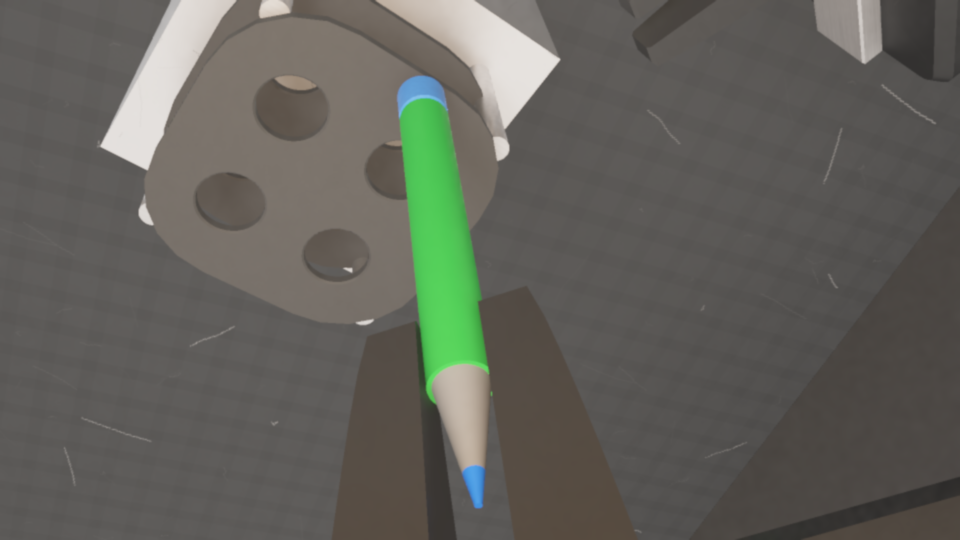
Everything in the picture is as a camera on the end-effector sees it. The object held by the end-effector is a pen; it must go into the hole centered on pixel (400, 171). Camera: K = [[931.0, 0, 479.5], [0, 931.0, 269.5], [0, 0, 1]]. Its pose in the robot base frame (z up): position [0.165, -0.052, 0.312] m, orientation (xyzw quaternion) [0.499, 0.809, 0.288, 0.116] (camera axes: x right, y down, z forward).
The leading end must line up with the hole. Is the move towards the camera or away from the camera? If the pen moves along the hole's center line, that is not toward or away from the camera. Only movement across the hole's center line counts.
away

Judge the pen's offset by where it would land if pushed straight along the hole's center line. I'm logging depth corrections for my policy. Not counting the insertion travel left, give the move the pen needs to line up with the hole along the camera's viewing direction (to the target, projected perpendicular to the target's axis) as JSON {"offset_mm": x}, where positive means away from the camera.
{"offset_mm": 16}

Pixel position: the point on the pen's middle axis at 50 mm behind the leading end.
[446, 277]

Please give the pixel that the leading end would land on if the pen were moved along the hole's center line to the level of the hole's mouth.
[420, 91]

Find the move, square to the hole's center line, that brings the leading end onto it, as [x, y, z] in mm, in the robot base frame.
[15.8, 3.8, 0.0]

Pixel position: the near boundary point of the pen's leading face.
[419, 78]

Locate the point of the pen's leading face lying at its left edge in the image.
[403, 95]

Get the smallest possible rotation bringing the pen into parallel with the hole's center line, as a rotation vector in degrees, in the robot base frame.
[2, -2, 0]

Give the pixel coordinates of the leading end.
[420, 94]

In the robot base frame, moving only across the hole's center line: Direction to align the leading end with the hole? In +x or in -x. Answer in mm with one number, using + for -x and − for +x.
-16

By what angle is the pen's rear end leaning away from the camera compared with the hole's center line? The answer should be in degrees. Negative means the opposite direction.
3

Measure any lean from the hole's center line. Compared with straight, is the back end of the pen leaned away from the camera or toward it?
Away from the camera

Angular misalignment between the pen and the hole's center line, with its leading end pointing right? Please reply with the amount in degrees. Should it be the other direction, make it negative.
-1

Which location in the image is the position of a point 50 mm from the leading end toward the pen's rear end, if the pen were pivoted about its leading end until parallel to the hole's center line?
[439, 260]

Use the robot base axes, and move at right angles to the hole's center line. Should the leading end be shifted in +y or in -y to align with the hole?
+y

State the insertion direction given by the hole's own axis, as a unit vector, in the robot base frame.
[0.00, 0.00, -1.00]

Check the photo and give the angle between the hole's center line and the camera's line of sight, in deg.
30°

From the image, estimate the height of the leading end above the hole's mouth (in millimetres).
1 mm
